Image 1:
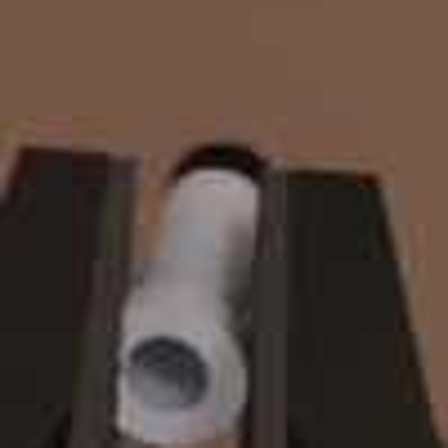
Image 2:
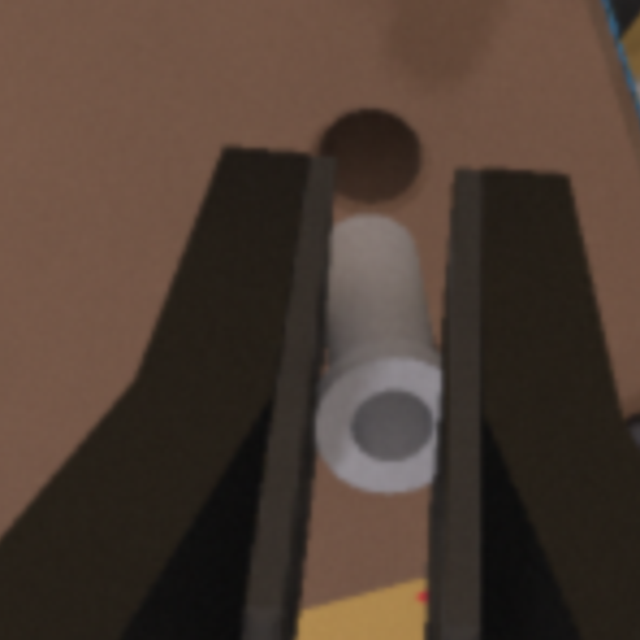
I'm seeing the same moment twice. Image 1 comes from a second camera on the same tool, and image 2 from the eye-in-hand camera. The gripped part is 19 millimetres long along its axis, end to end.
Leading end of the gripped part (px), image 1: (217, 218)
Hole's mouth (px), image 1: (222, 195)
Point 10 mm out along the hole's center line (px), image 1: (210, 272)
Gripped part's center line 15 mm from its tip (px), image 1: (177, 342)
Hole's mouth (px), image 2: (370, 160)
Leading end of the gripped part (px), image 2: (366, 260)
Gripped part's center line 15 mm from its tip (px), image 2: (387, 391)
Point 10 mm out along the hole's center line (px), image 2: (371, 235)
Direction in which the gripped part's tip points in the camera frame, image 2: [-0.06, -0.31, 0.95]
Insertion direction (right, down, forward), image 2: [0.02, -0.30, 0.95]
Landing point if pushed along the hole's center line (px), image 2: (366, 198)
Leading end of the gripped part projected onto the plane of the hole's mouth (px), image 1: (227, 157)

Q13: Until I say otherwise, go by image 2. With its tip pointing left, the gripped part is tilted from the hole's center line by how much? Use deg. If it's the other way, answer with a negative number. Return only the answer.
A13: 4.3

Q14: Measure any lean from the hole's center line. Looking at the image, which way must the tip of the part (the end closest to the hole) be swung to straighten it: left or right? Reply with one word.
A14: right

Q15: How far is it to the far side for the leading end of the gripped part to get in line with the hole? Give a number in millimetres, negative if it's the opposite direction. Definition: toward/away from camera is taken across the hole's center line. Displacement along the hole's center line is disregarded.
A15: -2.8

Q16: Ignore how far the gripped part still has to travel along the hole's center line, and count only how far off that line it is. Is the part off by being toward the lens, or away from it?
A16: Away from the lens, 2.8 mm.
